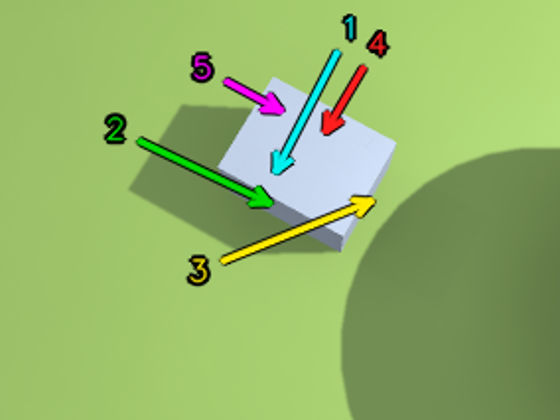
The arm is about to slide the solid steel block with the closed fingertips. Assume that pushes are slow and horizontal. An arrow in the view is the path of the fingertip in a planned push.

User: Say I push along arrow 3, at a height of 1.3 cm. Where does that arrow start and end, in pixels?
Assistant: From (223, 260) to (370, 201)

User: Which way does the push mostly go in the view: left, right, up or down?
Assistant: right

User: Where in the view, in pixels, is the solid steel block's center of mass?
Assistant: (308, 168)

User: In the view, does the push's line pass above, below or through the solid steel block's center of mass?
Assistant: Below it

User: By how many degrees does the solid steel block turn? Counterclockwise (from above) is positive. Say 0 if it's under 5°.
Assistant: 37
